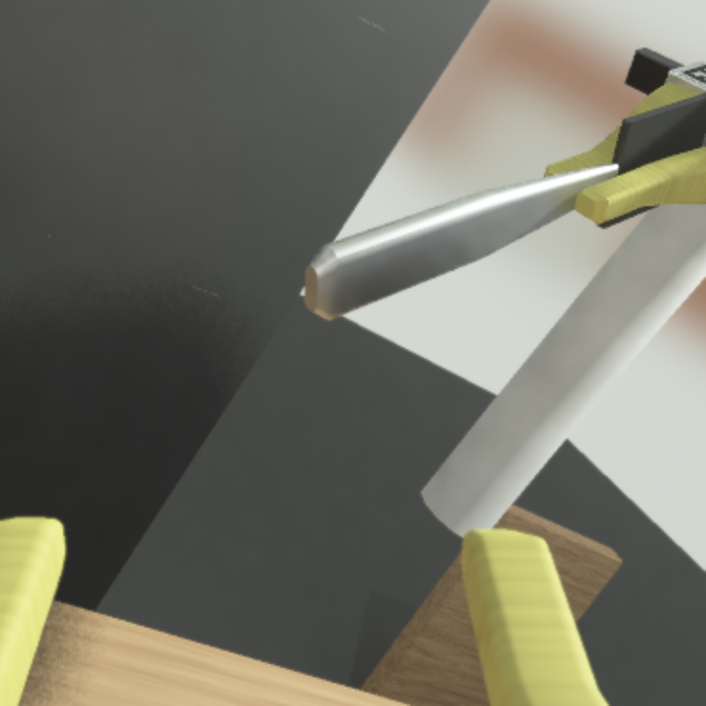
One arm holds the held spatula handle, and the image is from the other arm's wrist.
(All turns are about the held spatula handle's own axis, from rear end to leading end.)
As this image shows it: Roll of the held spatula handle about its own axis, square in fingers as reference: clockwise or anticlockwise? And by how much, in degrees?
Anticlockwise, 7 degrees
